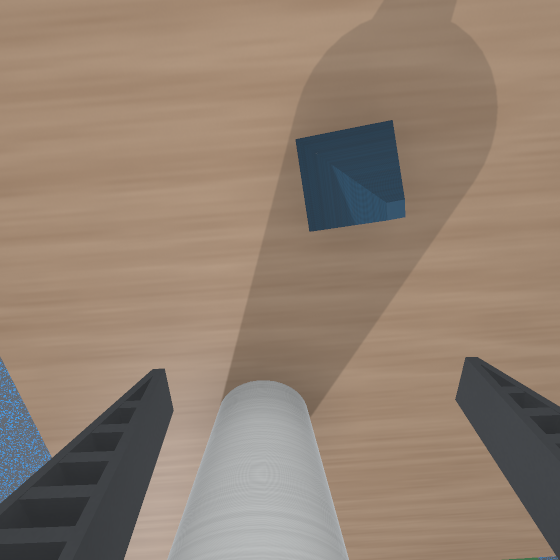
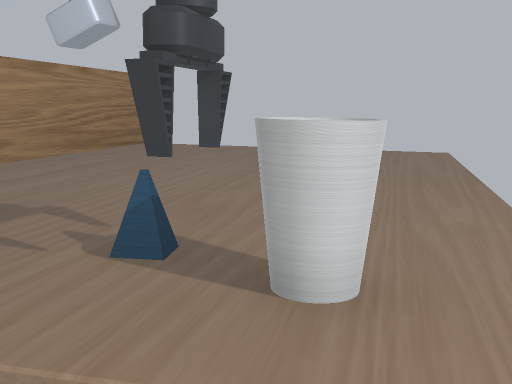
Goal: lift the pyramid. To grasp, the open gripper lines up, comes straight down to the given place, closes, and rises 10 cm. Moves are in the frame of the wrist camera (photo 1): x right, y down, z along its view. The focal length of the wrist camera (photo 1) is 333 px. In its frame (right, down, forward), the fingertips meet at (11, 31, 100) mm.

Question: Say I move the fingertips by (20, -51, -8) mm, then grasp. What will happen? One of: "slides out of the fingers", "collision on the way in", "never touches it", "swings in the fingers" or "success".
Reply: never touches it

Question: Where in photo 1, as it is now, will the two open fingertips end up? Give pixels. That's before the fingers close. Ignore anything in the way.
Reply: (233, 213) and (550, 202)

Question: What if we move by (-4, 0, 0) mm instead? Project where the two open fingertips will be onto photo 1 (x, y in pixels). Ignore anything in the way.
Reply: (154, 390) and (445, 379)

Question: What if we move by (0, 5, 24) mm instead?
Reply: (191, 381) and (425, 372)
